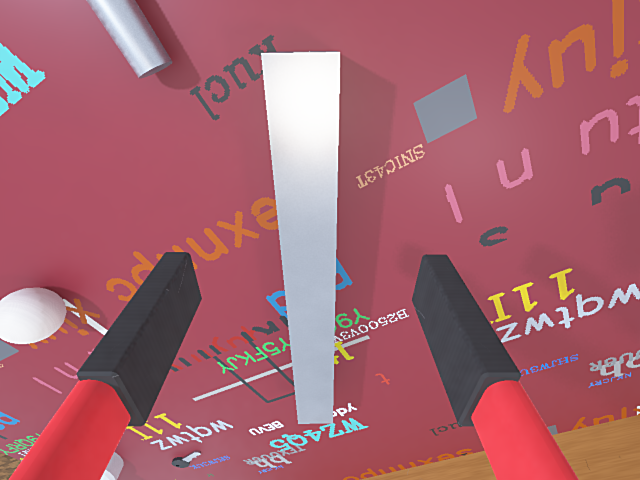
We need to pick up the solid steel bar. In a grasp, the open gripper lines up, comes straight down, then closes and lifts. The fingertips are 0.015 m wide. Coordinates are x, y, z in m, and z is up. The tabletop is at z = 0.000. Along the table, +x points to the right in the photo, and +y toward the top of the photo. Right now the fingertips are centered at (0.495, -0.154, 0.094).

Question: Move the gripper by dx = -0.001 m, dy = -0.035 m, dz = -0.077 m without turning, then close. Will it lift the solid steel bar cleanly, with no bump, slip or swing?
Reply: No

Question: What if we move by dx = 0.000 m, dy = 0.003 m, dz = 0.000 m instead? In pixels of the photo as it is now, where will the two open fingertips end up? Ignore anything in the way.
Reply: (194, 267) and (418, 268)

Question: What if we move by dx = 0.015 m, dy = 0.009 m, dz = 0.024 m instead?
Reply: (220, 320) and (527, 322)

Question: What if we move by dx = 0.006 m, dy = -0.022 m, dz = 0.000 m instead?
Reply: (231, 329) and (423, 330)

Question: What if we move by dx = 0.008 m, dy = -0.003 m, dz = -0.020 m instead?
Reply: (242, 245) and (422, 247)
